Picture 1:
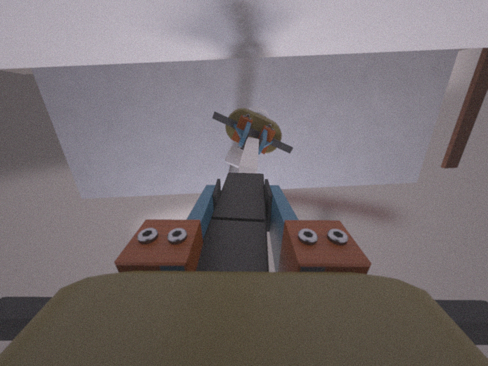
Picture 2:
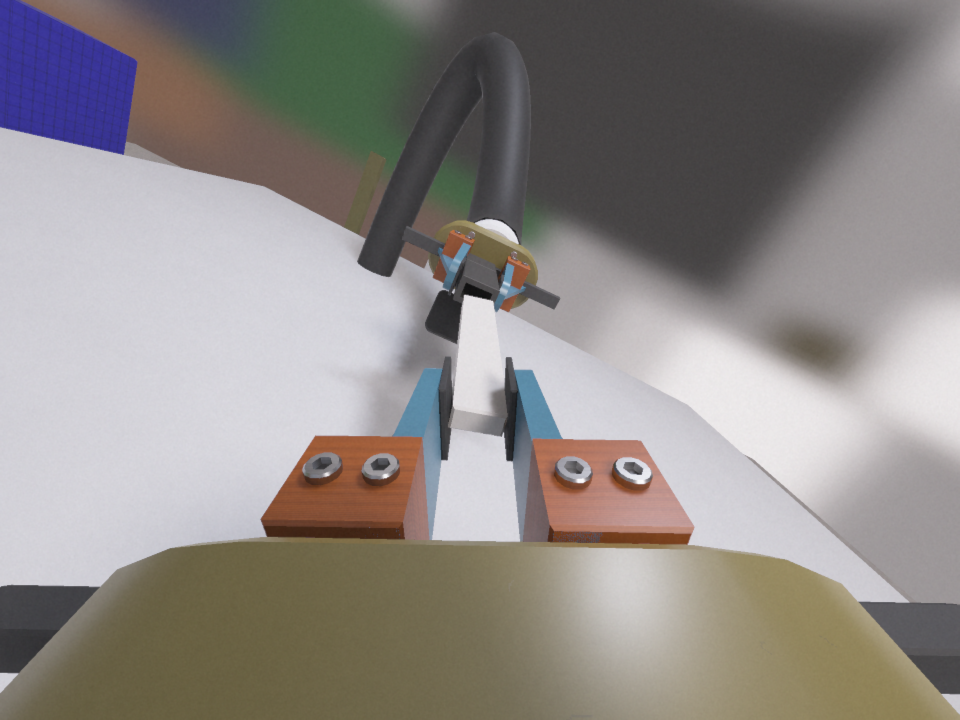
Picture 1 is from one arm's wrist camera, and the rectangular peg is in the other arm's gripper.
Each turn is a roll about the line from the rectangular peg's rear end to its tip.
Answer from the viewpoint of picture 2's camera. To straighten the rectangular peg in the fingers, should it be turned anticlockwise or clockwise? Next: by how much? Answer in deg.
Anticlockwise, 12°
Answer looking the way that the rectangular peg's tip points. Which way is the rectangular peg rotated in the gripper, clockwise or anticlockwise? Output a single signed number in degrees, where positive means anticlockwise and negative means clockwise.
-12
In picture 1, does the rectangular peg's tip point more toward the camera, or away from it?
Toward
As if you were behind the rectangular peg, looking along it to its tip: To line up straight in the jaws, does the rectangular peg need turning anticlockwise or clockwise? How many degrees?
Anticlockwise, 12°
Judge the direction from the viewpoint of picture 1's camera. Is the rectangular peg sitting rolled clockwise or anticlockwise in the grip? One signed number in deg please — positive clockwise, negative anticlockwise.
-12
